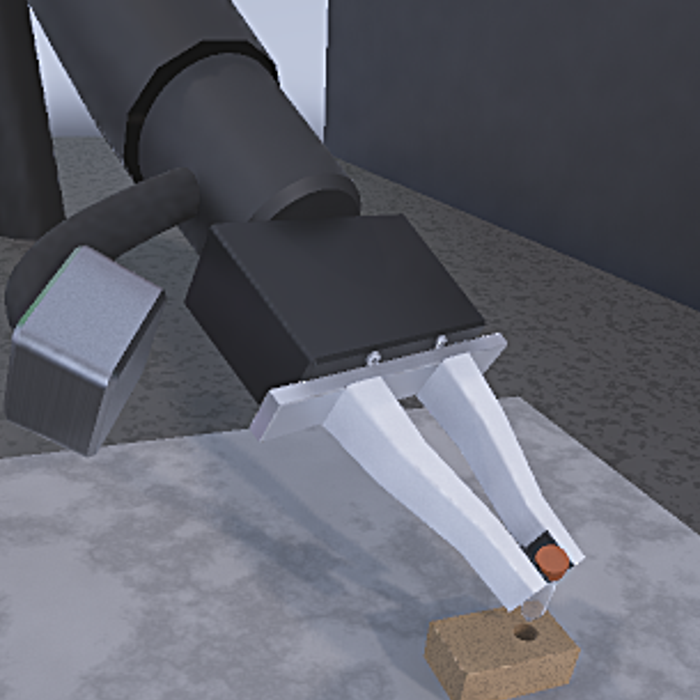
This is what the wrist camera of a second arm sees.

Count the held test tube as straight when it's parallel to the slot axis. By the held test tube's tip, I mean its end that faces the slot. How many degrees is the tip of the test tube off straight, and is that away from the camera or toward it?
19°, away from the camera

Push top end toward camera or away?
away

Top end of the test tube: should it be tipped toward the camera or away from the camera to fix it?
away
